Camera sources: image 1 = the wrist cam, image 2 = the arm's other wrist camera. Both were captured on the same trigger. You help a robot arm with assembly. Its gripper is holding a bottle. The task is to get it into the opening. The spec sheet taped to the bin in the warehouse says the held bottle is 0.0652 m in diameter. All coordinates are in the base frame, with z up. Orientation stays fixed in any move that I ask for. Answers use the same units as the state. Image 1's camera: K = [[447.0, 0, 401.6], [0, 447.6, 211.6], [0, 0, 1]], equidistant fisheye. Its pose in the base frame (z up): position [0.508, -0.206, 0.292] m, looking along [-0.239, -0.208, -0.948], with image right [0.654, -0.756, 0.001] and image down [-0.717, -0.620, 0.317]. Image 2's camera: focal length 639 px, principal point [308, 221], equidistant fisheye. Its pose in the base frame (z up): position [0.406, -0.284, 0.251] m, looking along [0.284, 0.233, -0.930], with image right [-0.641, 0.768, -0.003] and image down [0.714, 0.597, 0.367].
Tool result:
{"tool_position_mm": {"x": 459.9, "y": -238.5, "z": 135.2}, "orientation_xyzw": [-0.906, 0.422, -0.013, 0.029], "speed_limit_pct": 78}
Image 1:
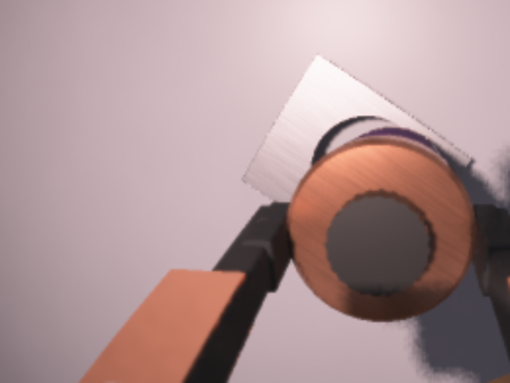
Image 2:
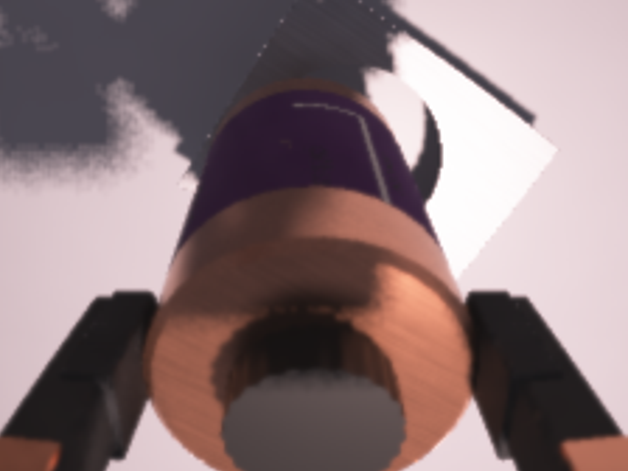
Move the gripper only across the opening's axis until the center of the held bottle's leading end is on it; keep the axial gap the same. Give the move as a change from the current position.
{"x": -9.2, "y": 13.4, "z": 0.0}
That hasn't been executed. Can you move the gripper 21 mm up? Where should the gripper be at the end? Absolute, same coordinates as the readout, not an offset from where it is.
{"x": 459.9, "y": -238.5, "z": 156.2}
